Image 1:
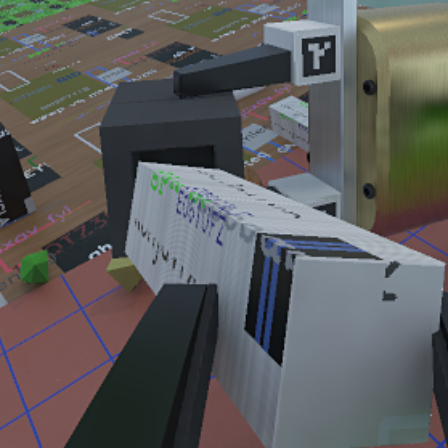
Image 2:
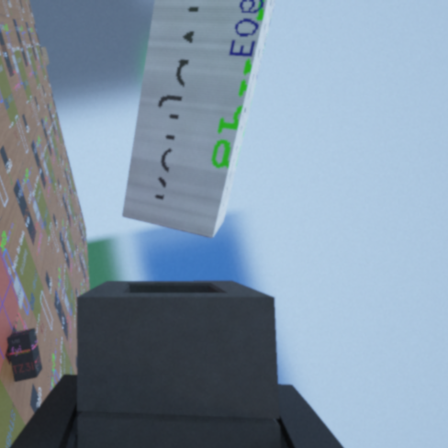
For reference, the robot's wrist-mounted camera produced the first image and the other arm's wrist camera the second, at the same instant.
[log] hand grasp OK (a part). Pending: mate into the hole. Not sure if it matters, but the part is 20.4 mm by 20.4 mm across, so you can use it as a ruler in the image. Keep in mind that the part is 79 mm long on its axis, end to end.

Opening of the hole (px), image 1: (175, 188)
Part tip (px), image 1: (173, 209)
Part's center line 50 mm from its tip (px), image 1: (260, 274)
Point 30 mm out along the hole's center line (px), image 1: (174, 246)
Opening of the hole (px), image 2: (169, 287)
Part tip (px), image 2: (176, 219)
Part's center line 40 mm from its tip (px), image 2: (212, 37)
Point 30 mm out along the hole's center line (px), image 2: (167, 164)
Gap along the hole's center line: 16.2 mm
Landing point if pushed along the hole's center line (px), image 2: (177, 287)
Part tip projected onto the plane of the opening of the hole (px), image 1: (174, 181)

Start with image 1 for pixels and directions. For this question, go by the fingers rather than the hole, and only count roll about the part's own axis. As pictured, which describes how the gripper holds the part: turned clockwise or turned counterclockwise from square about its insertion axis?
It's held turned clockwise from square.

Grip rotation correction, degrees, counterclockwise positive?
+9°

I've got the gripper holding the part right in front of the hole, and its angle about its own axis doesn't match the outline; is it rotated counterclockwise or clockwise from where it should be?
It's rotated 15° clockwise from where it should be.

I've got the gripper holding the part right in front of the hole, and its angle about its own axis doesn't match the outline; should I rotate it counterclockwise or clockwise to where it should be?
Rotate it 15° counterclockwise.

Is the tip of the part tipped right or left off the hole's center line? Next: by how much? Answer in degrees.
Left, 16 degrees

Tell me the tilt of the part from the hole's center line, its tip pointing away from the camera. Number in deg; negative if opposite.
14

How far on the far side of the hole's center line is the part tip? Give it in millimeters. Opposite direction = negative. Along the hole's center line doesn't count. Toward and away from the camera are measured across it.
-1.9
